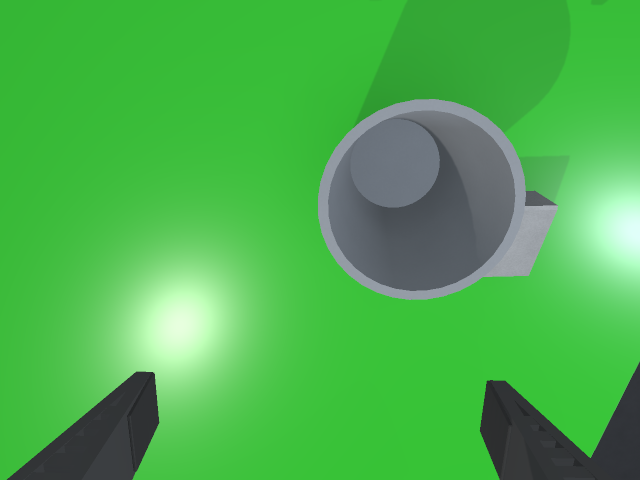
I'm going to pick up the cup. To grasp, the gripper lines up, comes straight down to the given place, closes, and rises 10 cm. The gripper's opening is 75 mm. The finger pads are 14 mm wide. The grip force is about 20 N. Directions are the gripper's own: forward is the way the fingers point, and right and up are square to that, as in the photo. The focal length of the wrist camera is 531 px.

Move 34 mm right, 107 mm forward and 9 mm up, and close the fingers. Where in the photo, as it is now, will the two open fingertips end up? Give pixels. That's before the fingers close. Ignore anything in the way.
(316, 224) and (497, 228)

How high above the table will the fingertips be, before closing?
41 mm

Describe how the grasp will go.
It's held firmly, and lifts cleanly.

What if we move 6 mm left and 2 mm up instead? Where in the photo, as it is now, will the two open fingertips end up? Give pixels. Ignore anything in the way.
(131, 388) and (459, 396)

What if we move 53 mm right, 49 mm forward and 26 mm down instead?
(365, 380) and (592, 386)

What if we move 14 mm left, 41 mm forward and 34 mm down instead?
(161, 408) and (392, 414)

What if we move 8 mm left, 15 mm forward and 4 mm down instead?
(147, 373) and (435, 380)

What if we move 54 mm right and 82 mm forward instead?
(367, 269) and (566, 273)

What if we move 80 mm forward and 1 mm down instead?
(222, 270) and (423, 275)
